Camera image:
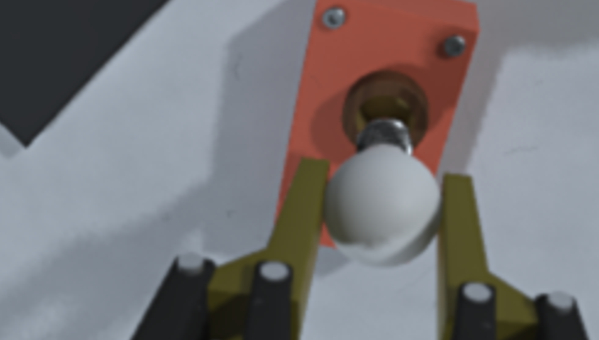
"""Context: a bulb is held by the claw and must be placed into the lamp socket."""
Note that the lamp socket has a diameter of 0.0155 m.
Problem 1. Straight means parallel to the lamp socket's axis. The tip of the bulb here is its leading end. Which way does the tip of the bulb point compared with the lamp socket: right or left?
Left

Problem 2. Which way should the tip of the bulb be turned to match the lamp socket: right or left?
Right
